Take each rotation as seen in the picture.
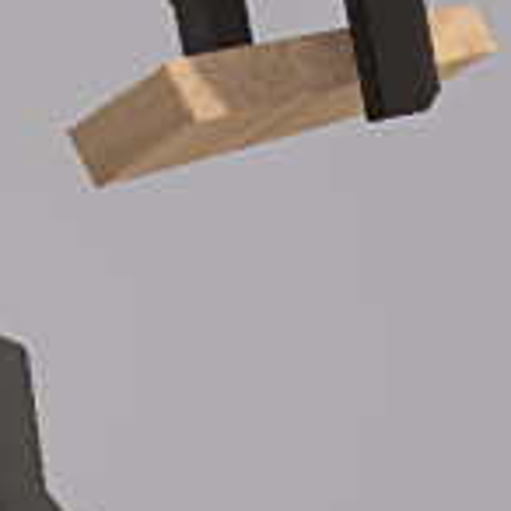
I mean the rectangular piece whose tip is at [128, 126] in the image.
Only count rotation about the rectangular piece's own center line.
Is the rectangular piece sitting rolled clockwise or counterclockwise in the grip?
Counterclockwise
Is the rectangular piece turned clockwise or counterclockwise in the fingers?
Counterclockwise
